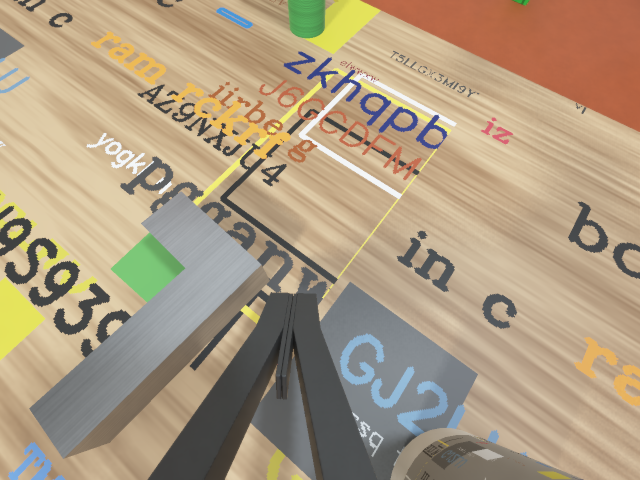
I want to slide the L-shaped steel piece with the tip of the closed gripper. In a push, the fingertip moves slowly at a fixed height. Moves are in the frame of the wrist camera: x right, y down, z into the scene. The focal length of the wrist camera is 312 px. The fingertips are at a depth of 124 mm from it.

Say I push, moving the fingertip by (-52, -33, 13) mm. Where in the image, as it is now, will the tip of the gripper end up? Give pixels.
(178, 221)

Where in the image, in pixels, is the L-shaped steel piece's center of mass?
(176, 307)

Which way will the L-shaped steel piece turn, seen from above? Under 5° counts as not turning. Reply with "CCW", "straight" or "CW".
CCW

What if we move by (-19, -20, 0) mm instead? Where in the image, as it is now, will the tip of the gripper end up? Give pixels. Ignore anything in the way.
(245, 254)
